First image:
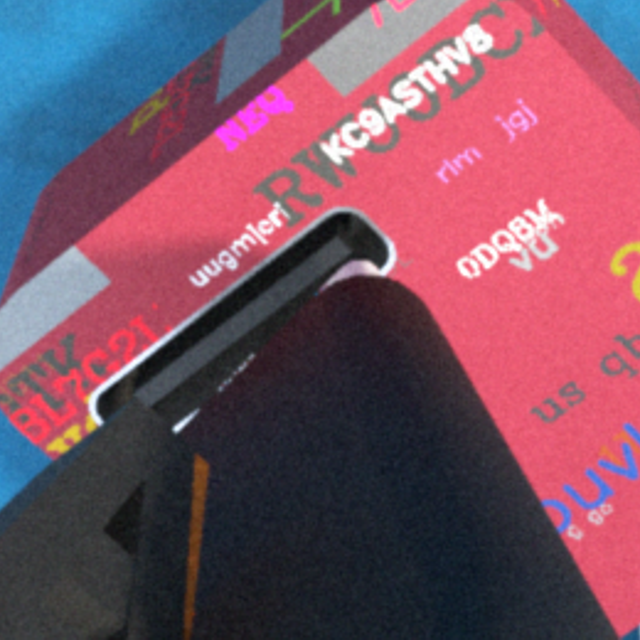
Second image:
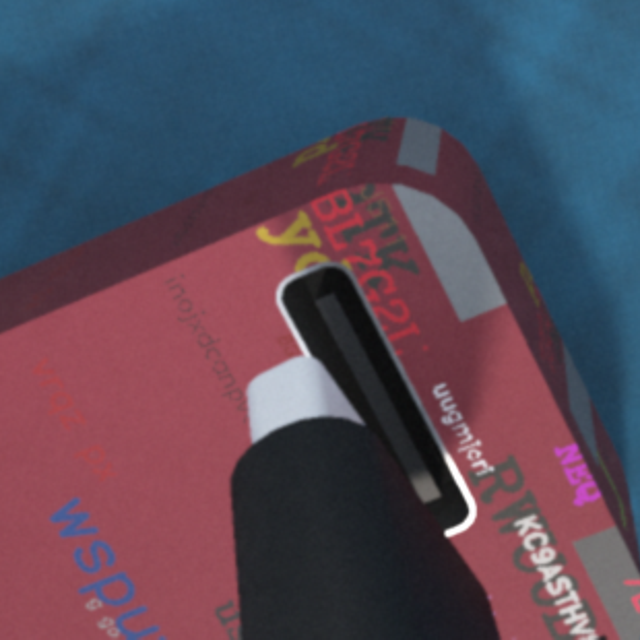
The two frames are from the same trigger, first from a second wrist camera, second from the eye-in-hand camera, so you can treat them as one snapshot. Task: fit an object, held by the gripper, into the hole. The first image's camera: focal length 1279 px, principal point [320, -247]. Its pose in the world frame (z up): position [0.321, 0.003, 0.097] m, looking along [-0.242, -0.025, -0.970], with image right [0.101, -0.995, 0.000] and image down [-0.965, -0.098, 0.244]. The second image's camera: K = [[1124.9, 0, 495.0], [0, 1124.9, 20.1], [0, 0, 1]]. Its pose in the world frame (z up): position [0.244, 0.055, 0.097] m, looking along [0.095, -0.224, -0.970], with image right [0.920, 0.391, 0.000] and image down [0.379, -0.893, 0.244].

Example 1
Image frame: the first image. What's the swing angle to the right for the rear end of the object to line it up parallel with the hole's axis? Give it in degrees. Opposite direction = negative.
-5

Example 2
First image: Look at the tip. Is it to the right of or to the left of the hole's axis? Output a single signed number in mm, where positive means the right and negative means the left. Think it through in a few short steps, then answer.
Tip at [250, 413], hole at [239, 331]
Gap along the axis ≈ 7.2 mm
Pushed straight in, it lands at [255, 341]
Its miss has a component of 16.5 px to the right
Scale that way ≈ 13.56 px/mm
Offset = 16.5 / 13.56 = 1.2 mm
So: +1.2

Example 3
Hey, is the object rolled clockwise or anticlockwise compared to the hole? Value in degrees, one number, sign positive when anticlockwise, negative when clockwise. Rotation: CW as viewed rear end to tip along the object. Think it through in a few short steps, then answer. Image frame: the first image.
Across its tip, its midline runs from [108, 555] to [386, 278]
Matched to the hole, that would run from [108, 555] to [386, 278]
So it's rolled about 0°
So: 0

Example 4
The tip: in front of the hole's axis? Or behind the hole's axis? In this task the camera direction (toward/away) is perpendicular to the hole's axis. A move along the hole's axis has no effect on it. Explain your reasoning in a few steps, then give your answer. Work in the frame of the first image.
The first image: tip at [250, 413], hole at [239, 331]
The second image: tip at [353, 471], hole at [378, 406]
Let g be the gap along the axis, d the offset away from the first image's camera, and s the offset to the right in the first image
s ≈ 1.2 mm
In the first image it looks 5.1 mm out along the axis: 0.62 g + 0.78 d - 0.01 s = 5.1
In the second image it looks -1.0 mm across the axis (right is positive): -0.98 d - 0.2 s = -1.0
Solving: g = 7.3 mm, d = 0.8 mm
So: behind

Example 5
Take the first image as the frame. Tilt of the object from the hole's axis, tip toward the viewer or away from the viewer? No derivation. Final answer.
away

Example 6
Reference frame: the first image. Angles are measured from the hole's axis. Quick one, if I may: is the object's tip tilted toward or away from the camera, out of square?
Away

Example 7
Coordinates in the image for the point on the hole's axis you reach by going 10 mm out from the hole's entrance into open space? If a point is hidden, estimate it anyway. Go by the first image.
[230, 434]

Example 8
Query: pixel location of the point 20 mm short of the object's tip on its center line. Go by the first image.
[275, 579]

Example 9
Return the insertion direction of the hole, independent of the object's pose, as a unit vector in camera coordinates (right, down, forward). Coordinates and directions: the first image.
[0.00, -0.24, 0.97]

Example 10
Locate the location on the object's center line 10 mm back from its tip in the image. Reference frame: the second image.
[376, 586]

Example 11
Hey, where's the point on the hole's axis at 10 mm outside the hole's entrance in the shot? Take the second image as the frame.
[364, 485]

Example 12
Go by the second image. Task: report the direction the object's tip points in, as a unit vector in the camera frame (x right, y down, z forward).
[-0.26, -0.43, 0.86]

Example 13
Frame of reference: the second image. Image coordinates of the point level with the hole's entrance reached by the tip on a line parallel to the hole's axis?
[364, 415]

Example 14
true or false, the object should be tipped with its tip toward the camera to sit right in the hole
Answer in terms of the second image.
false

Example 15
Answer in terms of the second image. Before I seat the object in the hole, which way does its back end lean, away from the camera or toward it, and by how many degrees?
Away from the camera, by 9 degrees.
